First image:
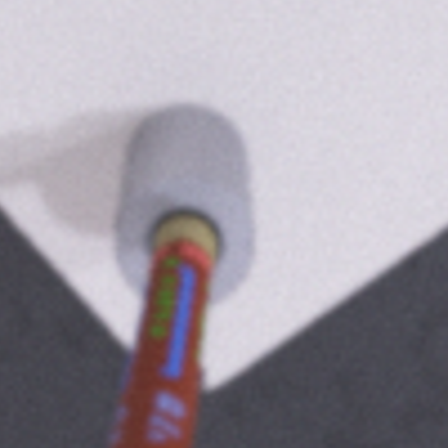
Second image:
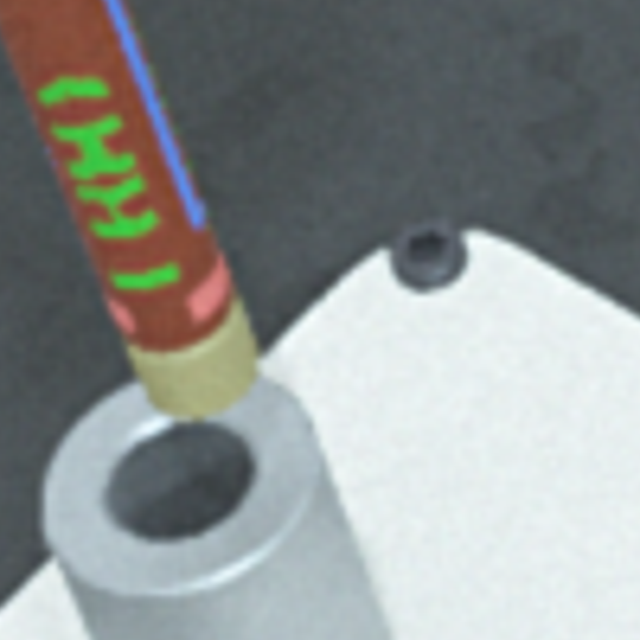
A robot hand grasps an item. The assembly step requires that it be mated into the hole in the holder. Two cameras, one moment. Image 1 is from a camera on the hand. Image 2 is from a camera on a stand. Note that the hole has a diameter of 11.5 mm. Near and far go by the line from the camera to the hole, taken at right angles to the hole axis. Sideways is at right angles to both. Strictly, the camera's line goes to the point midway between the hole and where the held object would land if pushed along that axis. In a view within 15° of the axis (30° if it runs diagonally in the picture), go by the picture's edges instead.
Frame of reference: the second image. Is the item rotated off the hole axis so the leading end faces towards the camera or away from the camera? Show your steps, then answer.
If it were straight, the item would be seen about 41° from end-on
It's seen about 44° from end-on
Its tail end leans 44 - 41 = 3° away from the camera, so its leading end points towards the camera
So: towards
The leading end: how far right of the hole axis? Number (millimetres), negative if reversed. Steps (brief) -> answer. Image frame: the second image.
Leading end at [206, 382], hole at [179, 476]
Gap along the axis ≈ 10.3 mm
Pushed straight in, it lands at [237, 463]
Its miss has a component of 58.6 px right
Scale that way ≈ 13.38 px/mm
Offset = 58.6 / 13.38 = 4.4 mm
So: 4.4
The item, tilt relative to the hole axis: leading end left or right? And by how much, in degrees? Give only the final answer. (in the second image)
0 deg
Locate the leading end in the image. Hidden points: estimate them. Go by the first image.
[185, 243]
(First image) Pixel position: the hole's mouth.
[184, 246]
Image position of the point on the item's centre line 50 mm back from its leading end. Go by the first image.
[156, 415]
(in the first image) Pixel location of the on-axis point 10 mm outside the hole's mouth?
[183, 272]
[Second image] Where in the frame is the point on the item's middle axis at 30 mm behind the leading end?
[101, 116]
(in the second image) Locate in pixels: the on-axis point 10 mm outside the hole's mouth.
[148, 397]
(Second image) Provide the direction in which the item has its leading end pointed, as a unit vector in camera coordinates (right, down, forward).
[0.11, 0.75, 0.65]
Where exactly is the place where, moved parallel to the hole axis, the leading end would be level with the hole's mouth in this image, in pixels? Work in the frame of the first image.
[186, 218]
